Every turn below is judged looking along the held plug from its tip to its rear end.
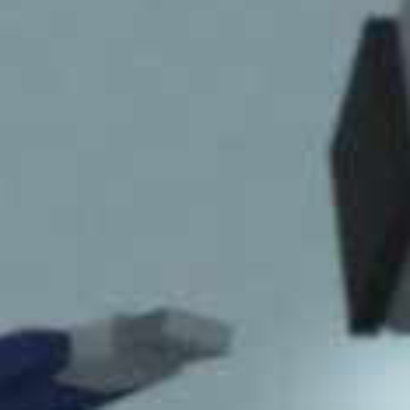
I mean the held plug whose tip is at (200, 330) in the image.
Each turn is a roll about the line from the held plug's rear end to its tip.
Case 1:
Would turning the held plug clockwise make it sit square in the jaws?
No
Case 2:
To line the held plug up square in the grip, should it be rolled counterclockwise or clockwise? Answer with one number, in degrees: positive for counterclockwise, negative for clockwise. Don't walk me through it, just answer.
11
